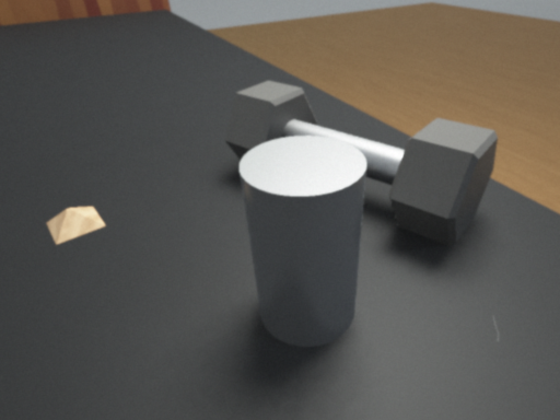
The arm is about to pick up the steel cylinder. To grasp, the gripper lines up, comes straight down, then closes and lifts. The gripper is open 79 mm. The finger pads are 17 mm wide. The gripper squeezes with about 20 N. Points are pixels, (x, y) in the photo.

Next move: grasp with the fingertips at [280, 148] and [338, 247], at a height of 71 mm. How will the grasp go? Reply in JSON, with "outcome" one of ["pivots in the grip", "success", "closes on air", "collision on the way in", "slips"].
{"outcome": "success"}
